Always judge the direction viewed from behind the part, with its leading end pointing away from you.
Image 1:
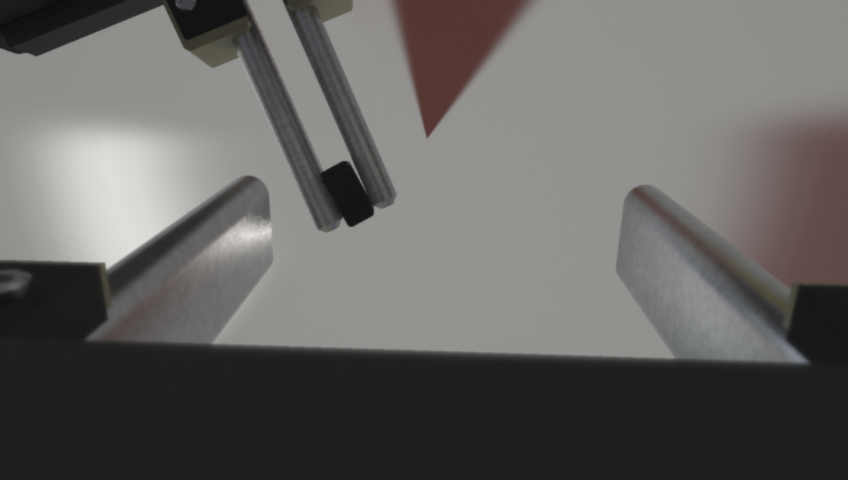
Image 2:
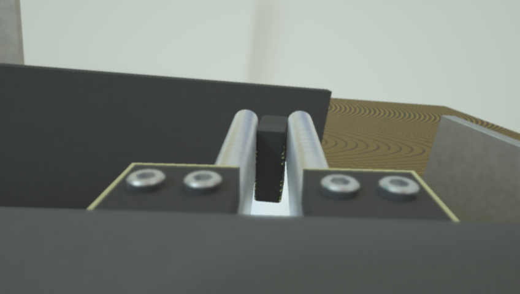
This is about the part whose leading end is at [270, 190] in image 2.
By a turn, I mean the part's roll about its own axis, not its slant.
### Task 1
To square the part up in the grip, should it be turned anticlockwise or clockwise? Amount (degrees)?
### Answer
Anticlockwise, 5 degrees
